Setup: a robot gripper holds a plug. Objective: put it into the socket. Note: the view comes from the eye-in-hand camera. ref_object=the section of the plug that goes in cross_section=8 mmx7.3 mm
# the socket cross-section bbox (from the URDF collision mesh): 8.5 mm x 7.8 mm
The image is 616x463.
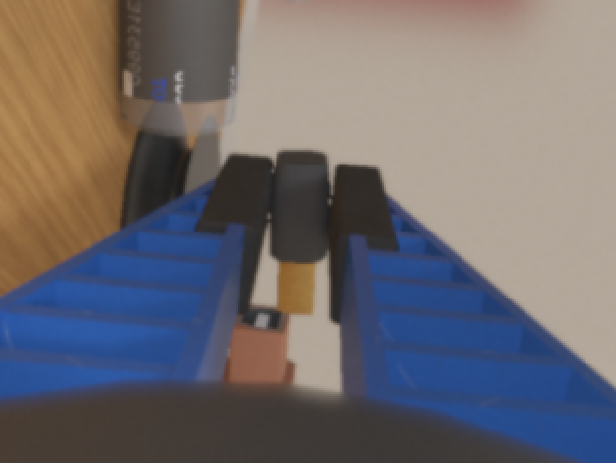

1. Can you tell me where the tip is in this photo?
[295, 305]
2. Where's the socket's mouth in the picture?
[261, 318]
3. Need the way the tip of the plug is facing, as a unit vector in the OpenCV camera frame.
[-0.04, 0.94, 0.34]
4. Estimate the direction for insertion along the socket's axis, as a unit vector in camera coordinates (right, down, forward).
[-0.08, 0.95, 0.29]
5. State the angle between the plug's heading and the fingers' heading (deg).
85°
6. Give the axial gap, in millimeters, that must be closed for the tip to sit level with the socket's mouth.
4 mm
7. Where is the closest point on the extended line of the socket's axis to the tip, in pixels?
[262, 300]
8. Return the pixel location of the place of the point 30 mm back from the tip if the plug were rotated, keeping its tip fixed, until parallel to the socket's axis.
[306, 164]
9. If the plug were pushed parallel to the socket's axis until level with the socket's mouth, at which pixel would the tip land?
[294, 323]
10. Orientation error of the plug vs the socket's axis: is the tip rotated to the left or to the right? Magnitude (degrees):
Right, 2°
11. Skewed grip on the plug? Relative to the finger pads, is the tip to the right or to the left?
Right
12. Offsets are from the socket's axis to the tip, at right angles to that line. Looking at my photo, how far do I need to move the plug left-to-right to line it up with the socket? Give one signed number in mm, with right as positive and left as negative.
-7 mm
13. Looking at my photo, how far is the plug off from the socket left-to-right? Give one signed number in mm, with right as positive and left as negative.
+7 mm
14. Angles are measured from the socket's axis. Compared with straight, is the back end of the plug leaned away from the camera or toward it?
Toward the camera
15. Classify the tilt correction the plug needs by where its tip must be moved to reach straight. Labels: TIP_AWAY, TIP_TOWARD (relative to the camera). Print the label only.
TIP_TOWARD
